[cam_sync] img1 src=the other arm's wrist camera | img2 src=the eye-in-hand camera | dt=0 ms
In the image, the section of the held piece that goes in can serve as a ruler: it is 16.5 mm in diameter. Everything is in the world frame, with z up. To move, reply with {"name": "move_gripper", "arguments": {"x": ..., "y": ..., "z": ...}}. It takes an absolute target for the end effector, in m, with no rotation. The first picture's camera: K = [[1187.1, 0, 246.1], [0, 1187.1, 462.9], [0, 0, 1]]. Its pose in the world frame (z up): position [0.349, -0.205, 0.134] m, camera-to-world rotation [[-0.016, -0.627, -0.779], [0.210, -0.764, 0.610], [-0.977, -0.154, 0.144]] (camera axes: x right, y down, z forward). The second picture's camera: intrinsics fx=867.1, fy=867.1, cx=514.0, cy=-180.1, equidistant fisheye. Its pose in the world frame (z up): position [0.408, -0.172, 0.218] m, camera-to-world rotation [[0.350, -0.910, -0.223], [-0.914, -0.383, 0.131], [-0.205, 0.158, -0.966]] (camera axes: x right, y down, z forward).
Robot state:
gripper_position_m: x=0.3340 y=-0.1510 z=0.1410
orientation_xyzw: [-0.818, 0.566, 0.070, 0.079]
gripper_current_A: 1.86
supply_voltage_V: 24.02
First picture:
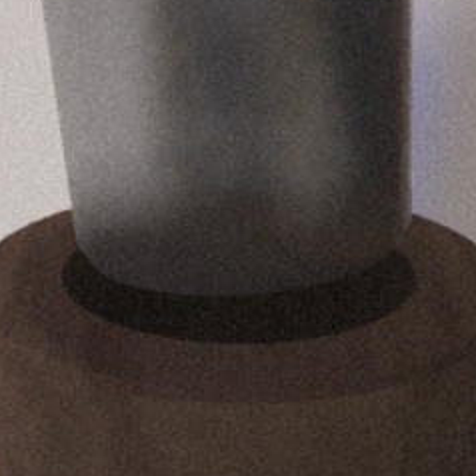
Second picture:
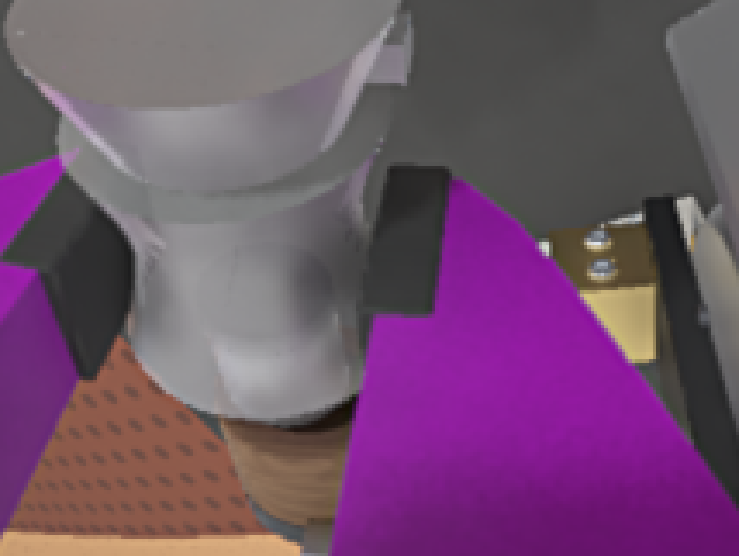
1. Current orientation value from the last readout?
[-0.818, 0.566, 0.070, 0.079]

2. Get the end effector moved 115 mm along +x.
{"name": "move_gripper", "arguments": {"x": 0.4490, "y": -0.1510, "z": 0.1410}}

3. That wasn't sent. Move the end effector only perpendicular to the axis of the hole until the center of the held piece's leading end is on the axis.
{"name": "move_gripper", "arguments": {"x": 0.3350, "y": -0.1537, "z": 0.1406}}
